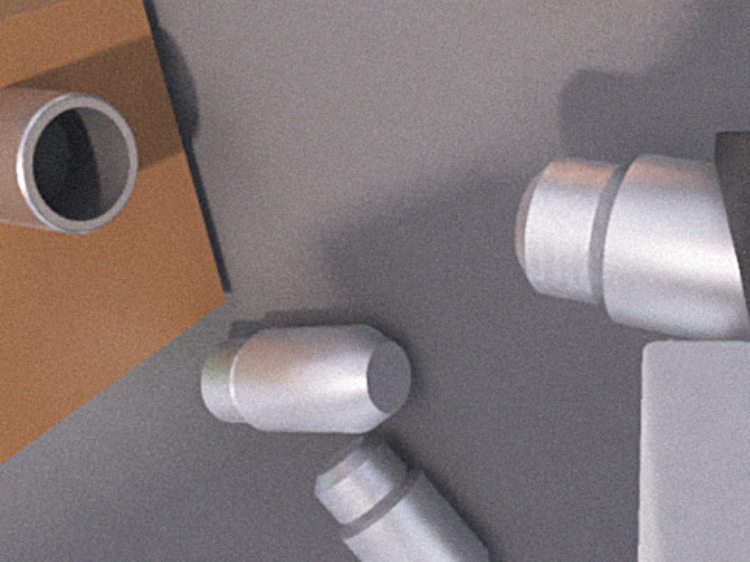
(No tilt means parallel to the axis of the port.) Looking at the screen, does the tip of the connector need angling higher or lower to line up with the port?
Lower

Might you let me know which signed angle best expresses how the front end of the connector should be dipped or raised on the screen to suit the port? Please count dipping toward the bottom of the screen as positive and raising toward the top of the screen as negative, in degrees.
+2°

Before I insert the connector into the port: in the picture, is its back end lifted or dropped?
Dropped
